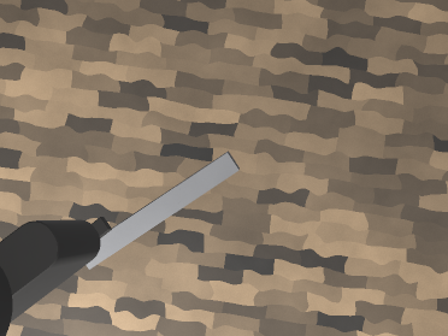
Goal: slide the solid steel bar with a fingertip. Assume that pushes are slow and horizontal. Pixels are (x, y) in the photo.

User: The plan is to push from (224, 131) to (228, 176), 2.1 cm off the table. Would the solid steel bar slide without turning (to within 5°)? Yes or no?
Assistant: No
